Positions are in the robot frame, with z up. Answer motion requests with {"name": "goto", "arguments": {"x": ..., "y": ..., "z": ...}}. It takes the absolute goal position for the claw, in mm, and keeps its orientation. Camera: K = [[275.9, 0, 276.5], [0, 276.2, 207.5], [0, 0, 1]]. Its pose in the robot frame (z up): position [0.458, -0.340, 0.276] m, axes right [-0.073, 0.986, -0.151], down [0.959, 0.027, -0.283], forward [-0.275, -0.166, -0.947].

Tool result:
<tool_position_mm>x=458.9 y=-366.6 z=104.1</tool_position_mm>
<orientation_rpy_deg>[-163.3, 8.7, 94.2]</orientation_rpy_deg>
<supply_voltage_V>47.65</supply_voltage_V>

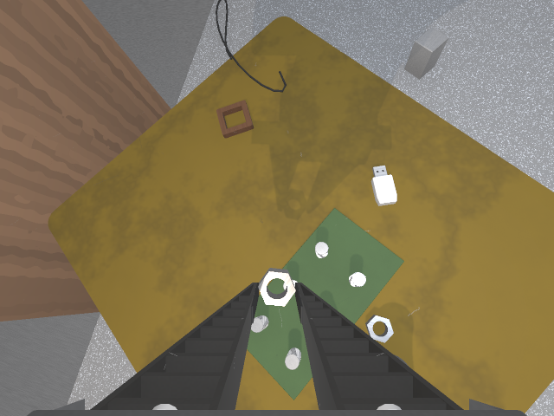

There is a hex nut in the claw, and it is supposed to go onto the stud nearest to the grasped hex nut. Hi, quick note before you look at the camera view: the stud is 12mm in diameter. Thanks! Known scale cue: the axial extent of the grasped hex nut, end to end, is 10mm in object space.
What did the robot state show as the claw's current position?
x=458.9 y=-366.6 z=104.1
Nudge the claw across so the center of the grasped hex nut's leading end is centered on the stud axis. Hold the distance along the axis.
{"name": "goto", "arguments": {"x": 458.9, "y": -366.4, "z": 104.1}}
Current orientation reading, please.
[-163.3, 8.7, 94.2]
